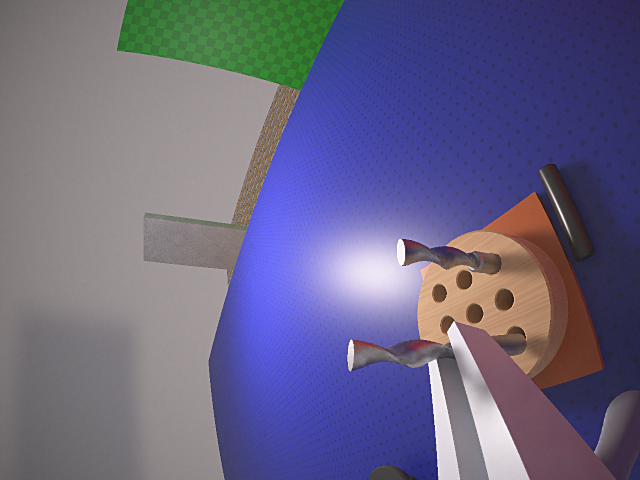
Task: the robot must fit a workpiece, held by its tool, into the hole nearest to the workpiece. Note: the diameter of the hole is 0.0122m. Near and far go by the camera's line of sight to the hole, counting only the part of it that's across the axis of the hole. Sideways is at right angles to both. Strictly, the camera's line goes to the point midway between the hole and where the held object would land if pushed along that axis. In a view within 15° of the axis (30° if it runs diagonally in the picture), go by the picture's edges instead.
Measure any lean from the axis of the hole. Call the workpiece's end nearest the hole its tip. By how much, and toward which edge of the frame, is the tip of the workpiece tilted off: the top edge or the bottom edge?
5° toward the bottom edge
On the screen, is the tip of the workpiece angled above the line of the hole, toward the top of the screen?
No
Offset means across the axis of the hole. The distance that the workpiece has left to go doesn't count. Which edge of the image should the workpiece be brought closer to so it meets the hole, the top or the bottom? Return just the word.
top
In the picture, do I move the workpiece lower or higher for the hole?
Move it higher in the picture.
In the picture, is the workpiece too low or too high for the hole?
It's too low in the picture.
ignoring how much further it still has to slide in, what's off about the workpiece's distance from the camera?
it's too close
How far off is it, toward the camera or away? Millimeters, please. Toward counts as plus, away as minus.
+3.2 mm
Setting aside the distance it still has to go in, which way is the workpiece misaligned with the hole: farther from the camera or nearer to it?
Nearer
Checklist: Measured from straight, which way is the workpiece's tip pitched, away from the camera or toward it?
The tip is pitched 8° toward the camera.
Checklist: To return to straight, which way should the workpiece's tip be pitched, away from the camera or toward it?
The tip should be pitched 8° away from the camera.
